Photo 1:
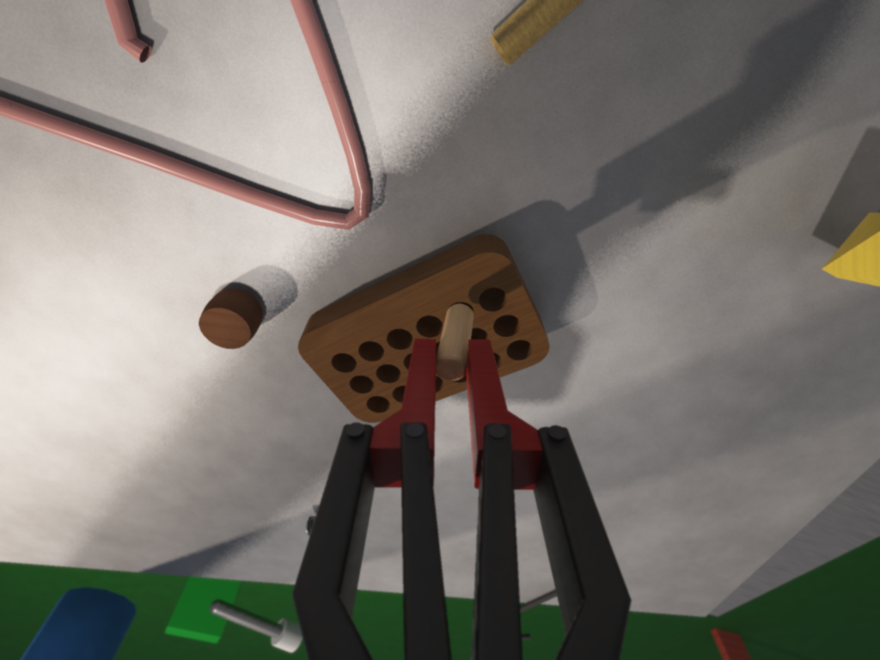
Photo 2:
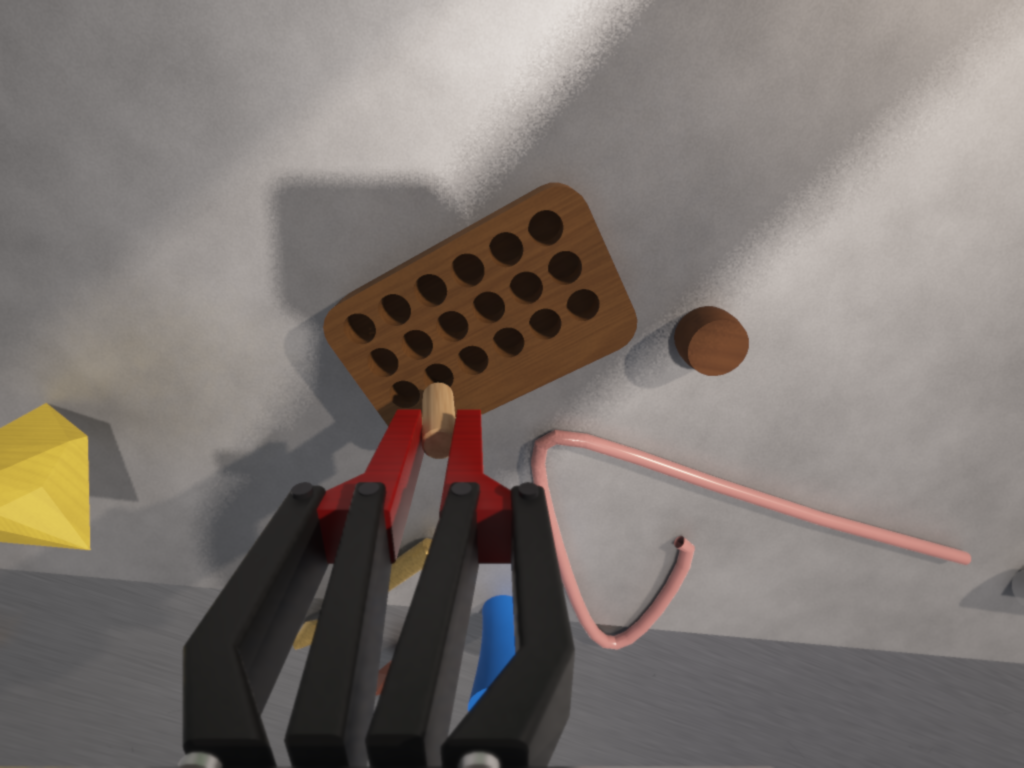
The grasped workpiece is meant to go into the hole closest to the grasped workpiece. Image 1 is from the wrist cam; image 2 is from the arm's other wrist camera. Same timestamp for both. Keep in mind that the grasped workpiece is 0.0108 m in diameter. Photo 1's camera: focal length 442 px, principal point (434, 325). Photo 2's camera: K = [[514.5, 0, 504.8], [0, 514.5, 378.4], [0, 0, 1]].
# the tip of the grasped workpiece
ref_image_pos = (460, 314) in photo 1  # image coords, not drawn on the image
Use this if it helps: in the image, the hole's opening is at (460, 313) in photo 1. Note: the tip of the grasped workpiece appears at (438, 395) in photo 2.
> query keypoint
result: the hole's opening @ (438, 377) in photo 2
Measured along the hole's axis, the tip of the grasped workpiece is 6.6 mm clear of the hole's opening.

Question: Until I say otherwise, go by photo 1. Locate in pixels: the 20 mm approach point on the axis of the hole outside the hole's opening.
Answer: (462, 342)
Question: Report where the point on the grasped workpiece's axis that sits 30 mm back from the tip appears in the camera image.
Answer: (451, 362)
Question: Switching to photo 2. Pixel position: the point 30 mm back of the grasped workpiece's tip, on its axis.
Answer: (439, 438)
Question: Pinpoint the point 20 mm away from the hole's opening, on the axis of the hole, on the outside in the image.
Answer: (431, 402)
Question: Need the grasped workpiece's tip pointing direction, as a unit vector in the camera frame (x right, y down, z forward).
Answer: [-0.13, -0.41, 0.90]
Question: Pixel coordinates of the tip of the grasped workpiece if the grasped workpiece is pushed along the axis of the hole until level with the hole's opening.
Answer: (440, 387)
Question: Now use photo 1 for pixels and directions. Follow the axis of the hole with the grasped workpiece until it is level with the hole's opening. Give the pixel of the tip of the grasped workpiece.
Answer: (459, 305)
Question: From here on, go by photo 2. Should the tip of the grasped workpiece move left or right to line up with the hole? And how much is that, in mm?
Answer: left, 1.7 mm
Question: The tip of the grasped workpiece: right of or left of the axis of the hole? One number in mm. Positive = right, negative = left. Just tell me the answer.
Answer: +1.7
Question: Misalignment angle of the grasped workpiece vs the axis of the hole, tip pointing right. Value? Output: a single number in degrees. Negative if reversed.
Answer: -7
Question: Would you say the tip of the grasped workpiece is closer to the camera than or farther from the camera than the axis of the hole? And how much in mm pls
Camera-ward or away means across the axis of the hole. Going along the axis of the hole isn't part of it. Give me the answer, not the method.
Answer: farther, 3.6 mm
